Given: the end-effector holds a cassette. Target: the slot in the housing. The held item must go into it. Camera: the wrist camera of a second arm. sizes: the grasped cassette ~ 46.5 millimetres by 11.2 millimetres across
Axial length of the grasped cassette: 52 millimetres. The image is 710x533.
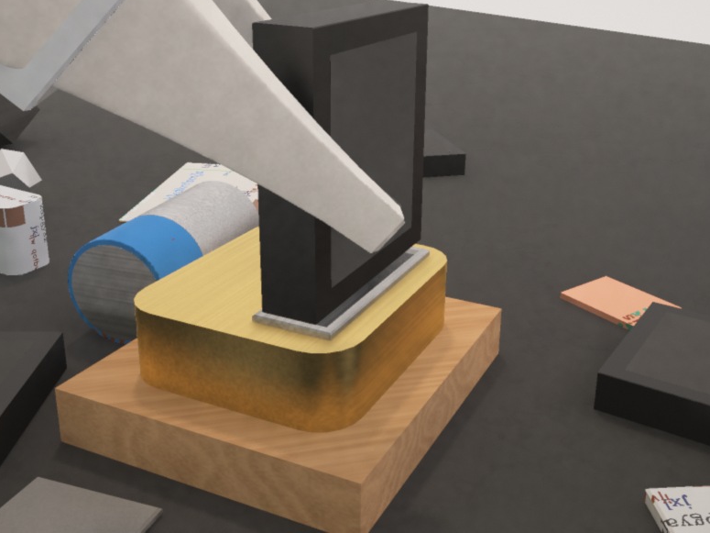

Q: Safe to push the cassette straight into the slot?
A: No. Move the cassette 37 mm farther from the camera. Then slide it straight in.

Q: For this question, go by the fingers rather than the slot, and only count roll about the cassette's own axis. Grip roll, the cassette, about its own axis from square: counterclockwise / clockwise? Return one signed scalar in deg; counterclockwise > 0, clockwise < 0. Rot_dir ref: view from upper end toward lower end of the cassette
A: -32

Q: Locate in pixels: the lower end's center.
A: (349, 272)

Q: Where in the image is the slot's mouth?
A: (349, 278)

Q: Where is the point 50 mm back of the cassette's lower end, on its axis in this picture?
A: (350, 21)

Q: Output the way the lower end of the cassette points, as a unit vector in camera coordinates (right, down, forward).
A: [-0.03, 0.94, 0.33]

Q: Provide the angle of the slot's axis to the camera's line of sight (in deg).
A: 66°

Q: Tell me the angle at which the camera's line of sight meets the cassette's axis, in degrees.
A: 66°

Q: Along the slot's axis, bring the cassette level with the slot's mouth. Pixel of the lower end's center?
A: (349, 350)
